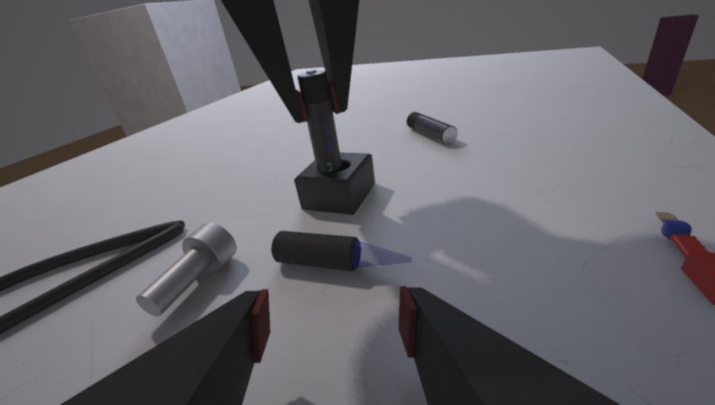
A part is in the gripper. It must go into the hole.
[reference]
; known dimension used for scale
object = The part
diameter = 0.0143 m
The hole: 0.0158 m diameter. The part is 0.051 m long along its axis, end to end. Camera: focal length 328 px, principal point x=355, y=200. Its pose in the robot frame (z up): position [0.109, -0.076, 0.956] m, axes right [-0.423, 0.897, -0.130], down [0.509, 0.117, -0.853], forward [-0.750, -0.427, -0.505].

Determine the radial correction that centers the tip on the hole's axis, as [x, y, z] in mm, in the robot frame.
[-3.9, 2.1, 0.0]
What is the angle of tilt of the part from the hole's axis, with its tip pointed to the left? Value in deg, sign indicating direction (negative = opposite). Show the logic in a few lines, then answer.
Tip at x=329, y=166
50 mm back along its center line: x=311, y=73
If it were straight, that would be at x=311, y=73
The difference has a component of 0.2 px to the left
At about 2.08 px/mm, that's 0.2 / 2.08 = 0.1 mm
Its tail end leans asin(0.1 / 50) = 0° that way
So: 0
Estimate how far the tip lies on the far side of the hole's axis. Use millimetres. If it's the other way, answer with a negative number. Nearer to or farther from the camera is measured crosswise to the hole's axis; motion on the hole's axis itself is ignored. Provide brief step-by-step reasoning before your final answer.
Tip at x=329, y=166, hole at x=336, y=165
Gap along the axis ≈ 1.0 mm
Pushed straight in, it lands at x=329, y=168
Its miss has a component of 1.5 px nearer to the camera
Scale that way ≈ 0.73 px/mm
Offset = 1.5 / 0.73 = 2.1 mm
So: -2.1
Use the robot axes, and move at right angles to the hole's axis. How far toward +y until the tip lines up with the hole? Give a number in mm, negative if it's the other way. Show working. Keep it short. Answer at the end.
Move to the right ≈ 3.9 mm, along [-0.54, 0.84, 0.00]
Move further from the camera ≈ 2.1 mm, along [-0.84, -0.54, 0.00]
y: 3.9 × 0.84 + 2.1 × -0.54 = 2.1 mm
So: 2.1
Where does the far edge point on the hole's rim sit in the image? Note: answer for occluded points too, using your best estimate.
x=335, y=160
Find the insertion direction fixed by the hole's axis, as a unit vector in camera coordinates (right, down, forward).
[0.13, 0.85, 0.51]
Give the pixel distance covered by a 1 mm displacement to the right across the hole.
1.8
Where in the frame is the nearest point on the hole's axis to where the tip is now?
x=336, y=164
